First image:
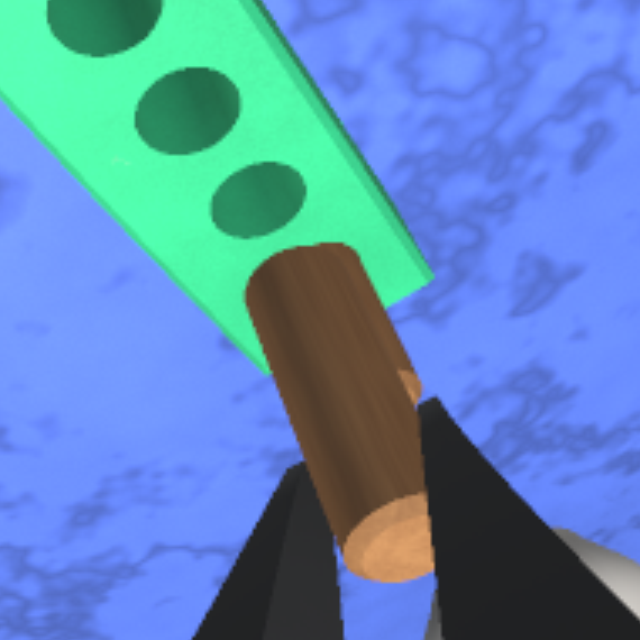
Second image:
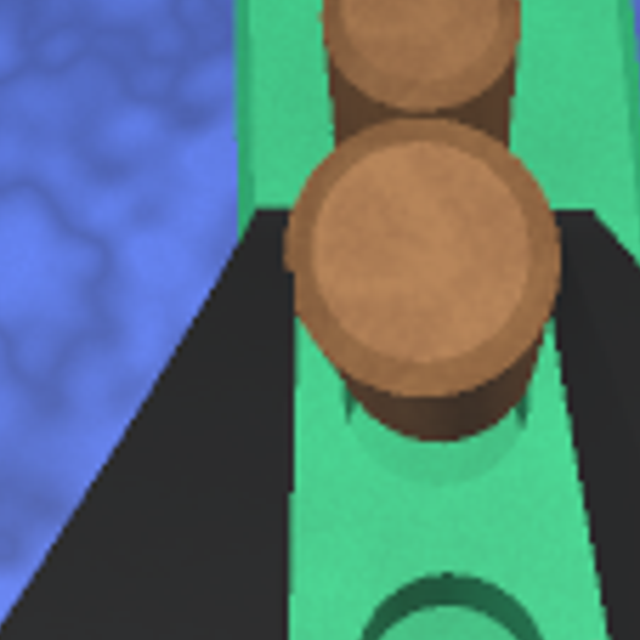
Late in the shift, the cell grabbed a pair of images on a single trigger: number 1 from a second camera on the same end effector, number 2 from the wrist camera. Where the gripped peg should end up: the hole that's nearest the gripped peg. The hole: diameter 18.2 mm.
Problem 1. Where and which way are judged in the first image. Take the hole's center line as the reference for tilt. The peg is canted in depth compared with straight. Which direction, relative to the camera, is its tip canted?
Away from the camera
